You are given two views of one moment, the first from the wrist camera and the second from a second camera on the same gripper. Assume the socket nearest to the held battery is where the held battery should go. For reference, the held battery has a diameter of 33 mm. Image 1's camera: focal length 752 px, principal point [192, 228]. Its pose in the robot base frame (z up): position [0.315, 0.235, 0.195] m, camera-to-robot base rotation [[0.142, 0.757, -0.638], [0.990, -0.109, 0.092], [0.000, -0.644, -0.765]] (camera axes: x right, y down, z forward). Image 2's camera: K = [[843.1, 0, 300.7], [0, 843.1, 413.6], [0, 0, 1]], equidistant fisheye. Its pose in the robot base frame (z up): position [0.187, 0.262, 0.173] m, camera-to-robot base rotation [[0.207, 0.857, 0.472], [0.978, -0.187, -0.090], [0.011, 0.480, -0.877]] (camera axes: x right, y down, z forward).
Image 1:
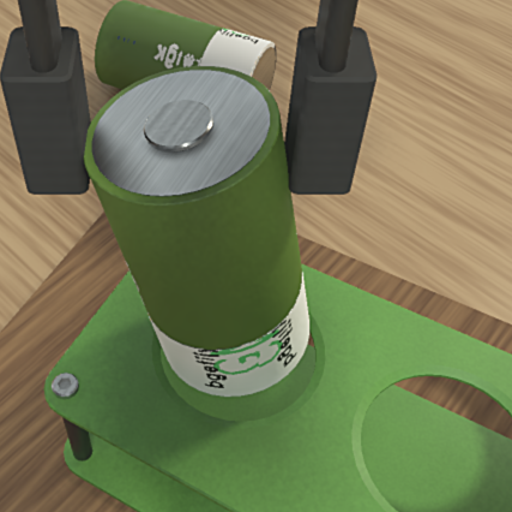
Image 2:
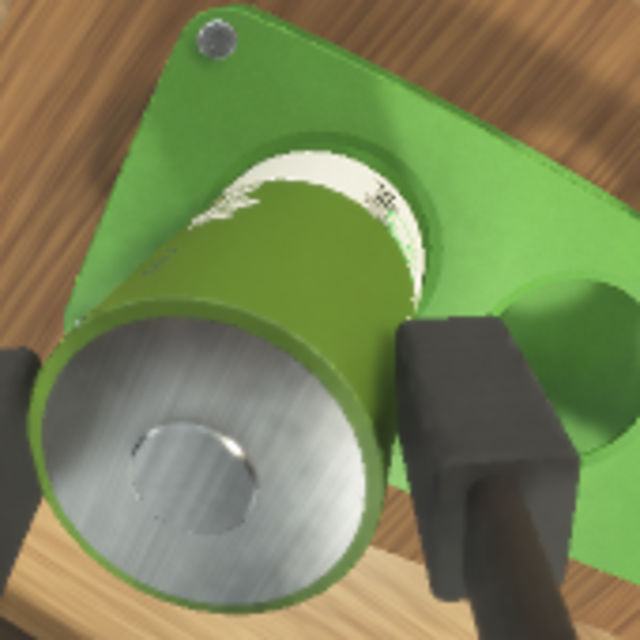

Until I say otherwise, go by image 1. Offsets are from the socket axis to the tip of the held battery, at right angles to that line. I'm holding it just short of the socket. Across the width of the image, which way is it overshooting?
To the left.
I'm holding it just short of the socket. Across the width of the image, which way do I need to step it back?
To the right.
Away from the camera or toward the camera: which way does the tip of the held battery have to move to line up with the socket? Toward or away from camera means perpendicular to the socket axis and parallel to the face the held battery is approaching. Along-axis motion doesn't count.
Toward
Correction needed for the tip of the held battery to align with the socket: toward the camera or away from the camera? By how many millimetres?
1.1 mm toward
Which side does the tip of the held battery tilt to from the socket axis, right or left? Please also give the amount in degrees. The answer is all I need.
11° right
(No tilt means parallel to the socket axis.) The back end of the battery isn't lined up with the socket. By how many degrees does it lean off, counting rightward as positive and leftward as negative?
-11°
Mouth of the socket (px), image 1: [238, 347]
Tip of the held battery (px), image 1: [235, 330]
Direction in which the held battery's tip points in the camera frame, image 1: [0.19, 0.64, 0.74]
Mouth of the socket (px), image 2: [319, 254]
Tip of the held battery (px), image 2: [314, 258]
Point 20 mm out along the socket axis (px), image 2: [323, 299]
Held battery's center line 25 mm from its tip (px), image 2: [279, 319]
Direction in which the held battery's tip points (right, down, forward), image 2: [0.18, -0.47, 0.86]
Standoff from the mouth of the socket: 5.3 mm
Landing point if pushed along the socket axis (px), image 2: [313, 247]
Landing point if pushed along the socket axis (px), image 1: [234, 342]
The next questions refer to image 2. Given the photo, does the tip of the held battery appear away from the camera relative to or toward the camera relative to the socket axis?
Toward
